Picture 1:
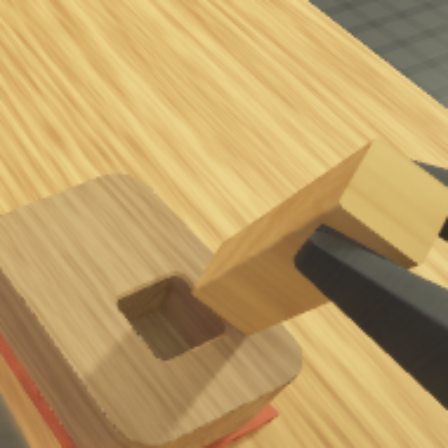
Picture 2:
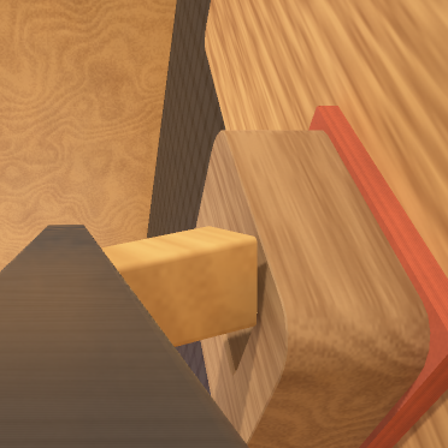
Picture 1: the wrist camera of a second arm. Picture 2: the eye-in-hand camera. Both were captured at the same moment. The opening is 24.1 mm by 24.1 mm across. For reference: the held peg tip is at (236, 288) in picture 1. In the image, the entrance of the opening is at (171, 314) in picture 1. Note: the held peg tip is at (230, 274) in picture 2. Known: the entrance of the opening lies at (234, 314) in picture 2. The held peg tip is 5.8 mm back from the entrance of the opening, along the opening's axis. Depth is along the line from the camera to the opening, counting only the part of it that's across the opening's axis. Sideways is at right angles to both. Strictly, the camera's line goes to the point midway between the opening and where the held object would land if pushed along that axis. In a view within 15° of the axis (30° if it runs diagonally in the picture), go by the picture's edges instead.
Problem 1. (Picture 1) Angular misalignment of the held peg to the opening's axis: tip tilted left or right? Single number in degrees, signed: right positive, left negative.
-18

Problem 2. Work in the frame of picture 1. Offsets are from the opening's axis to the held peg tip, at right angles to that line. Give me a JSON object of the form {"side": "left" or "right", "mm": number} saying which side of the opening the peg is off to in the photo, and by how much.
{"side": "right", "mm": 11.3}

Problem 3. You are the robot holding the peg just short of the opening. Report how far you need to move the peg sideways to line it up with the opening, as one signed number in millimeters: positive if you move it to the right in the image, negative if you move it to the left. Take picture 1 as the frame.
-11.3 mm

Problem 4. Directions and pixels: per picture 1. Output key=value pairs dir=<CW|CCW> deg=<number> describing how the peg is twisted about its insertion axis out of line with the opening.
dir=CCW deg=29

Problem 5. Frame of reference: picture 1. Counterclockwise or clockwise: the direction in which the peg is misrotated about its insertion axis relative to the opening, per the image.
counterclockwise

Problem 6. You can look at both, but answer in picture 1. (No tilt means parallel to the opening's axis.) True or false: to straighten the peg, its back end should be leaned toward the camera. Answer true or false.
false

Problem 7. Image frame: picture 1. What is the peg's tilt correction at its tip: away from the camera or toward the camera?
The tip needs 7° toward the camera.

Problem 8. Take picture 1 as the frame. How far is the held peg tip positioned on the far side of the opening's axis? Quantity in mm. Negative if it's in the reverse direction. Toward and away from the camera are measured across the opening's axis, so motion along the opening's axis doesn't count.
14.4

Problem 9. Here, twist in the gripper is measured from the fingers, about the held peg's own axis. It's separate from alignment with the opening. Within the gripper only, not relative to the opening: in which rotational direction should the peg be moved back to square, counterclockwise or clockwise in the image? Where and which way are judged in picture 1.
Clockwise

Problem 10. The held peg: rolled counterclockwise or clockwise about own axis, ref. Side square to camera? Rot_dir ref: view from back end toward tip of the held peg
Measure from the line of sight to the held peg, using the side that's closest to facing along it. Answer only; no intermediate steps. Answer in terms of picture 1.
Counterclockwise
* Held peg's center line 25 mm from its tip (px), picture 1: (303, 251)
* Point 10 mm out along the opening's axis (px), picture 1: (183, 293)
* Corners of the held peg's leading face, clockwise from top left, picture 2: (206, 225), (257, 237), (256, 327), (208, 304)
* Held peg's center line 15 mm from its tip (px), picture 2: (175, 287)
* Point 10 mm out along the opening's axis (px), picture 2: (198, 315)
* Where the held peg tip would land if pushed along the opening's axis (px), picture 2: (254, 274)
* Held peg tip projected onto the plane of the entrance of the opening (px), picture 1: (228, 300)
